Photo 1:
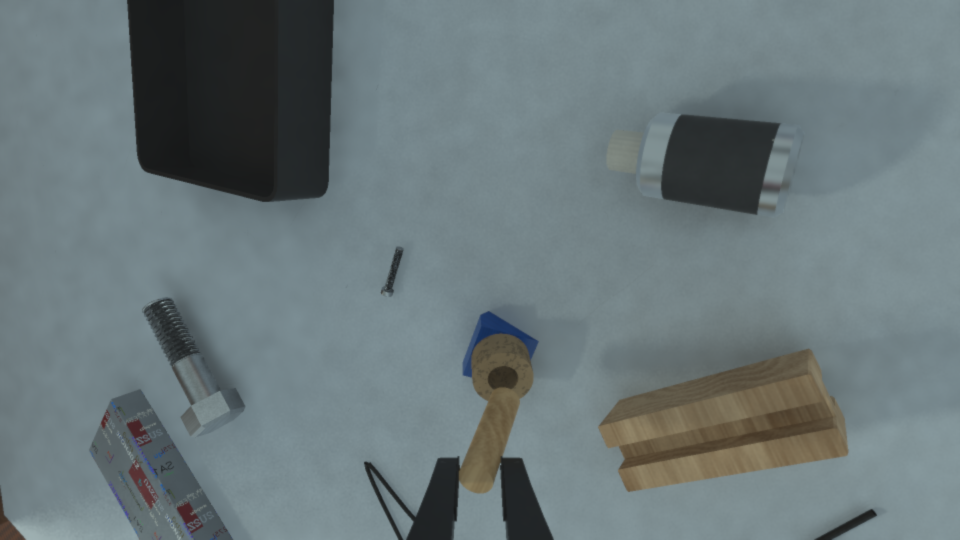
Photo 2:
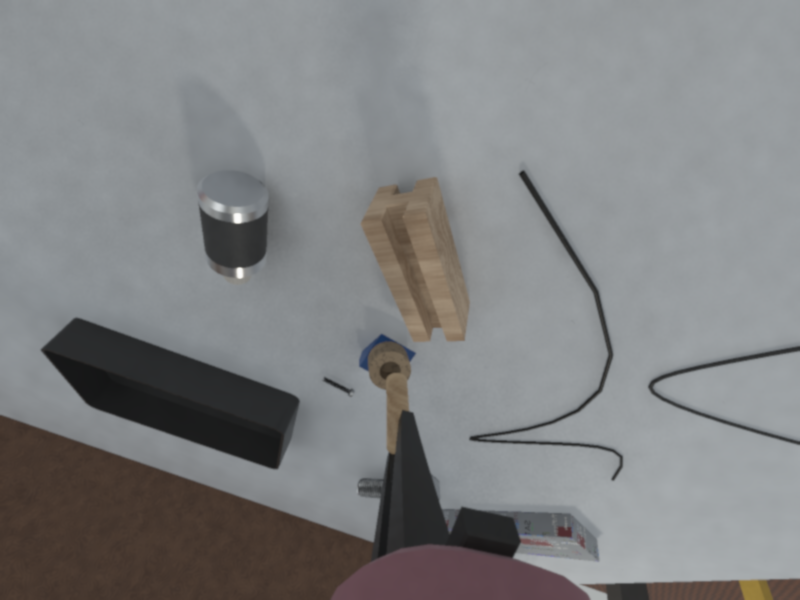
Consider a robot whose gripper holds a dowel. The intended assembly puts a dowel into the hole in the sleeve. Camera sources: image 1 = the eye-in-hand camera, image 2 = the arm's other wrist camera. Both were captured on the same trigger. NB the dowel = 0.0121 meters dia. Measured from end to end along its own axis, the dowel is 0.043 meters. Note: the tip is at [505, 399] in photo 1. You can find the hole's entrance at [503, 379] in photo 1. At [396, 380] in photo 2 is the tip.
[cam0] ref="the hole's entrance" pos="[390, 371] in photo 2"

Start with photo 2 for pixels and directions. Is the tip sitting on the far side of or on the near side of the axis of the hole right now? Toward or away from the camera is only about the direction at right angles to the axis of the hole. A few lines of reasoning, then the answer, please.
Photo 2: tip at [396, 380], hole at [390, 371]
Photo 1: tip at [505, 399], hole at [503, 379]
Let g be the gap along the axis, d the offset away from photo 2's camera, and s the offset to the right in photo 2
s ≈ 2.6 mm
In photo 2 it looks 5.8 mm out along the axis: 0.48 g + 0.88 d - 0.01 s = 5.8
In photo 1 it looks -0.3 mm across the axis (right is positive): -0.95 d + 0.31 s = -0.3
Solving: g = 10.0 mm, d = 1.2 mm
So: far side
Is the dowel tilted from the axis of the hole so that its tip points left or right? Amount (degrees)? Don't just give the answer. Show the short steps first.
Tip at [396, 380]
20 mm back along its center line: [397, 408]
If it were straight, that would be at [400, 399]
The difference has a component of 4.9 px left
At about 1.9 px/mm, that's 4.9 / 1.9 = 2.6 mm
Its rear end leans asin(2.6 / 20) = 7° that way, so its tip points right
So: right, 7 deg
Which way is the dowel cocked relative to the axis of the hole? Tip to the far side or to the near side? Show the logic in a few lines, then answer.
Tip at [396, 380]
20 mm back along its center line: [397, 408]
If it were straight, that would be at [400, 399]
The difference has a component of 9.2 px to the far side
At about 1.64 px/mm, that's 9.2 / 1.64 = 5.6 mm
Its rear end leans asin(5.6 / 20) = 16° that way, so its tip points to the near side
So: near side
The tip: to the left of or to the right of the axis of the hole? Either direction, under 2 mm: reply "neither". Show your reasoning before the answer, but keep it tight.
Tip at [396, 380], hole at [390, 371]
Gap along the axis ≈ 10.1 mm
Pushed straight in, it lands at [394, 371]
Its miss has a component of 4.4 px right
Scale that way ≈ 1.67 px/mm
Offset = 4.4 / 1.67 = 2.6 mm
So: right
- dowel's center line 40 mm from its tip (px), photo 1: [478, 472]
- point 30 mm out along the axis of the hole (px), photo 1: [509, 427]
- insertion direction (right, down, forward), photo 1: [-0.04, -0.41, 0.91]
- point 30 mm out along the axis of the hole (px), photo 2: [395, 398]
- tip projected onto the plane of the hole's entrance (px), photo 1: [503, 384]
